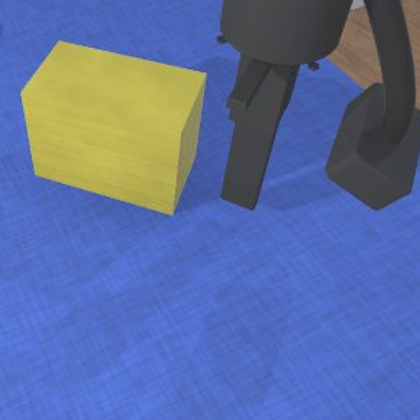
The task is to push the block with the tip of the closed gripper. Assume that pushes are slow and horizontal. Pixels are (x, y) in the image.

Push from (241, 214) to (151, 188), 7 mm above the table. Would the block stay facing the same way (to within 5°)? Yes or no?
No
